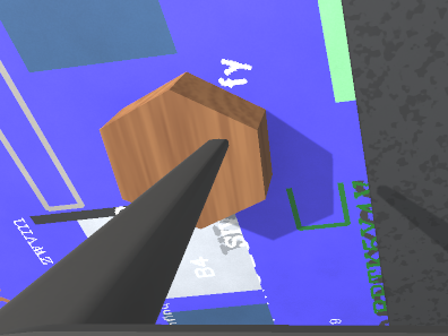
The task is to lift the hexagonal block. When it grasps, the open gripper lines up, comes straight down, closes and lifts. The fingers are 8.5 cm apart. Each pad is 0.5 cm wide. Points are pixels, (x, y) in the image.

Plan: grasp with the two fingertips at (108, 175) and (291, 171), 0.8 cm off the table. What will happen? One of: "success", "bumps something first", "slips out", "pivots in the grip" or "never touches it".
success
